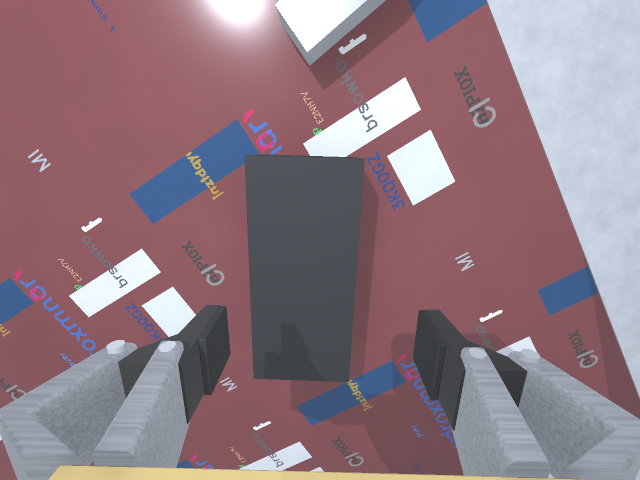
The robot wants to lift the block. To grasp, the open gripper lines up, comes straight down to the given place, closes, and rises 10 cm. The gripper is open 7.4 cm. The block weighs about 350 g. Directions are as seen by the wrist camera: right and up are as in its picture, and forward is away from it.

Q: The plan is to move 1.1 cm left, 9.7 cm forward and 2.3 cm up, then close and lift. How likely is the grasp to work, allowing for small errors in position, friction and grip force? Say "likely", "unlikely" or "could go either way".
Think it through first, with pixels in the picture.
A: Open fingertips: (254, 257) and (357, 259)
Their height above the table: 0.4 cm
Way in: clear.
The fingers overlap it by 3.8 cm from their tips.
Width at the pads: 6.3 cm
Once gripped, the pads press on it head-on.
Weight: about 350 g
Center of mass: (304, 268), 0.1 cm horizontally from the middle of where it's gripped
The pads can hold that.
Answer: likely

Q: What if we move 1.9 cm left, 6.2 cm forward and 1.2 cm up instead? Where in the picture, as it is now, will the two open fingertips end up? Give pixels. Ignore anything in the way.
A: (228, 279) and (350, 281)

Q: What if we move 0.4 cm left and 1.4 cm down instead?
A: (217, 366) and (404, 370)

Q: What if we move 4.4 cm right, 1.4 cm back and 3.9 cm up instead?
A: (342, 230) and (554, 234)

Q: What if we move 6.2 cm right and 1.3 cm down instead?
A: (385, 362) and (572, 366)

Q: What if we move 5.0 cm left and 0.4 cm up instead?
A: (102, 319) and (288, 323)

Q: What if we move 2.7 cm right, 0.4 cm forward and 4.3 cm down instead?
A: (298, 432) and (478, 436)

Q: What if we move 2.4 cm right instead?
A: (288, 330) and (475, 334)
